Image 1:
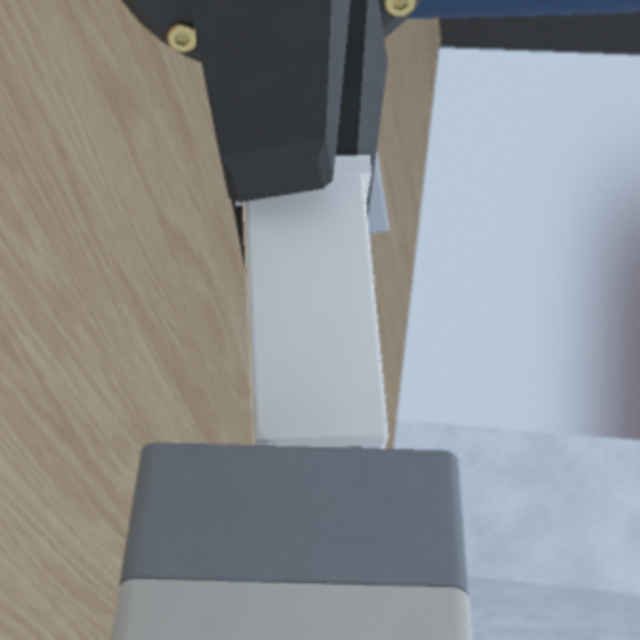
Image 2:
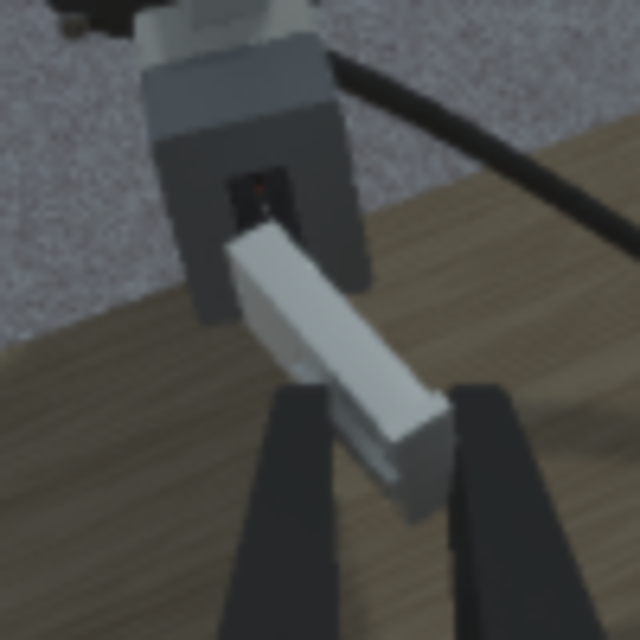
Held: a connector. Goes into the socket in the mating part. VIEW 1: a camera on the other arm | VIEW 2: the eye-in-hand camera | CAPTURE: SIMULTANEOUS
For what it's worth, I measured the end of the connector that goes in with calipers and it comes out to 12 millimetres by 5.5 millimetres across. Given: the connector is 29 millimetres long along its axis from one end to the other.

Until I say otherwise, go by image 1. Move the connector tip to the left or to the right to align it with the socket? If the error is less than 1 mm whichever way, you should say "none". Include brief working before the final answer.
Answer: Tip at x=320, y=450, socket at x=298, y=523
Gap along the axis ≈ 9.6 mm
Pushed straight in, it lands at x=317, y=538
Its miss has a component of 19.7 px to the right
Scale that way ≈ 11.83 px/mm
Offset = 19.7 / 11.83 = 1.7 mm
So: Left
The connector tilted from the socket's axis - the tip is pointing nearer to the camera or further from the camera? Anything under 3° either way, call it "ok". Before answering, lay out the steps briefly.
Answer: Tip at x=320, y=450
20 mm back along its center line: x=306, y=252
If it were straight, that would be at x=324, y=298
The difference has a component of 55.5 px nearer to the camera
At about 7.44 px/mm, that's 55.5 / 7.44 = 7.5 mm
Its rear end leans asin(7.5 / 20) = 22° that way, so its tip points further from the camera
So: Further
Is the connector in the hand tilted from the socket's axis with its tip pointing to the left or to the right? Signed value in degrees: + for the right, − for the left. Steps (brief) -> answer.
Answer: Tip at x=320, y=450
20 mm back along its center line: x=306, y=252
If it were straight, that would be at x=324, y=298
The difference has a component of 19.2 px to the left
At about 9.97 px/mm, that's 19.2 / 9.97 = 1.9 mm
Its rear end leans asin(1.9 / 20) = 5° that way, so its tip points to the right
So: 5
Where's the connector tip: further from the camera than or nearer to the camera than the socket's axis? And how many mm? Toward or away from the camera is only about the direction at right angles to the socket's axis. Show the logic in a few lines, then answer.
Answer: Image 1: tip at x=320, y=450, socket at x=298, y=523
Image 2: tip at x=259, y=272, socket at x=267, y=219
Let g be the gap along the axis, d the offset away from image 1's camera, and s the offset to the right in image 1
s ≈ 1.7 mm
In image 1 it looks 6.4 mm out along the axis: 0.79 g - 0.62 d + 0.01 s = 6.4
In image 2 it looks -1.9 mm across the axis (right is positive): -1.0 d - 0.02 s = -1.9
Solving: g = 9.5 mm, d = 1.9 mm
So: 1.9 mm further
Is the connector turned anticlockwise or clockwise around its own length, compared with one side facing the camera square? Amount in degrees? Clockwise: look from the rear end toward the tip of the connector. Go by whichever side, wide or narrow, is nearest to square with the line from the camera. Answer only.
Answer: 5° anticlockwise
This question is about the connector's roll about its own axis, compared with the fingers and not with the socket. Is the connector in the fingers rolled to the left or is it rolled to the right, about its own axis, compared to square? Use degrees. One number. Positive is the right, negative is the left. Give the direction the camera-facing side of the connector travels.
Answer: 12
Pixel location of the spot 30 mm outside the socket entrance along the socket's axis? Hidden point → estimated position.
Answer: x=308, y=281
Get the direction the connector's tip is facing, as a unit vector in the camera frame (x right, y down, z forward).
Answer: [0.07, 0.83, -0.55]
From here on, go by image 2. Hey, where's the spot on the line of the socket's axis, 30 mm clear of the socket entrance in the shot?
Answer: x=313, y=431
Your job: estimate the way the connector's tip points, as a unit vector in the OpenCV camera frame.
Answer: [-0.50, -0.55, 0.67]
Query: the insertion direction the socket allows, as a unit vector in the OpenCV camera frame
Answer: [-0.13, -0.61, 0.78]
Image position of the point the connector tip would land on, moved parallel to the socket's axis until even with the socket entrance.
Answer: x=246, y=211
